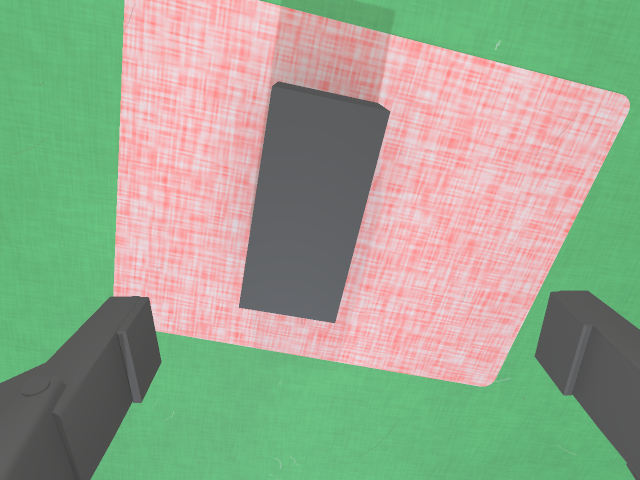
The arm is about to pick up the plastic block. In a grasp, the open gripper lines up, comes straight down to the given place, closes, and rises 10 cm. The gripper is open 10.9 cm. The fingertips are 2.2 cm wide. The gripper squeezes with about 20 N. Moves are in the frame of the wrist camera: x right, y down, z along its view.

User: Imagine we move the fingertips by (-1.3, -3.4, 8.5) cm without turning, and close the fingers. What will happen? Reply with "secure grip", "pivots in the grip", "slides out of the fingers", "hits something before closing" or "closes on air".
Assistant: closes on air

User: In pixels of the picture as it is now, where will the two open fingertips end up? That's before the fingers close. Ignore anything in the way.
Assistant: (198, 221) and (422, 218)

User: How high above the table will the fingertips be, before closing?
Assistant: 4.1 cm
